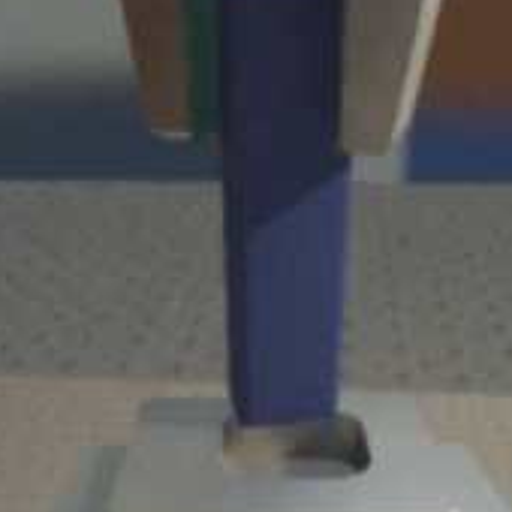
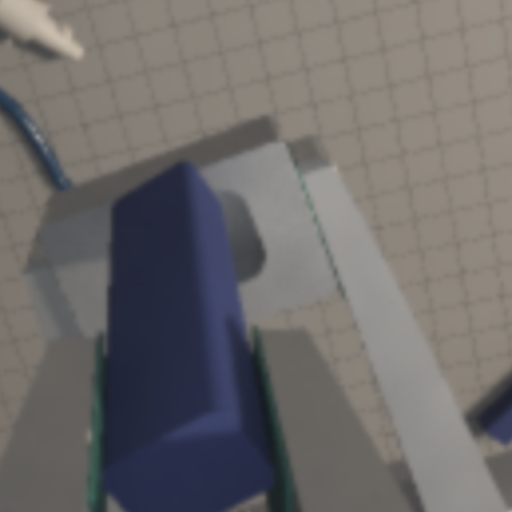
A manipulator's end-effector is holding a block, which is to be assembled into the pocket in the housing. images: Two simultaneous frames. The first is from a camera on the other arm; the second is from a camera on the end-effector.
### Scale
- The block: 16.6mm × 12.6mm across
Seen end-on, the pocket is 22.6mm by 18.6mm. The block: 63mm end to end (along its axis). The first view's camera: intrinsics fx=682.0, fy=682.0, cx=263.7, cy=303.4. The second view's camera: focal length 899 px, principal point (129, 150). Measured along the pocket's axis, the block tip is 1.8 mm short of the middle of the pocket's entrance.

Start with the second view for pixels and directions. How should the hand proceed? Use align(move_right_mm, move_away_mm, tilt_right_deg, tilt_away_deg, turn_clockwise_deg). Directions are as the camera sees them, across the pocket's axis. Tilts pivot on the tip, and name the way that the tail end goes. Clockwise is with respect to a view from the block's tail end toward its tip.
align(4.8, 8.5, -2, -6, 12)
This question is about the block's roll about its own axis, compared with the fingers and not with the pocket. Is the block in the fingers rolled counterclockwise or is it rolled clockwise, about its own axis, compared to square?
Counterclockwise
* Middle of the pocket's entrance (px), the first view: (294, 441)
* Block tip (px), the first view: (281, 400)
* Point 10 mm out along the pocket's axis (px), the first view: (295, 384)
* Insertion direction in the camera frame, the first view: [0.00, 0.93, 0.37]
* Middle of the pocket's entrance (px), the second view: (195, 248)
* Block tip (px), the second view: (166, 208)
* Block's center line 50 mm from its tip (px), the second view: (181, 398)
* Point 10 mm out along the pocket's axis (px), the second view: (197, 273)
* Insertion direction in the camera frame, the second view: [0.04, -0.31, 0.95]
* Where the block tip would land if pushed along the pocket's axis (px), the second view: (166, 204)
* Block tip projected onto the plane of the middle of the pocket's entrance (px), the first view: (281, 409)
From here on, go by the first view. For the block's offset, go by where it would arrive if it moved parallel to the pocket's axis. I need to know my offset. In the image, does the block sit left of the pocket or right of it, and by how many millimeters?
Left of it, 2.2 mm
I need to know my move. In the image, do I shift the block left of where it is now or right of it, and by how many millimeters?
Right of it, 2.2 mm
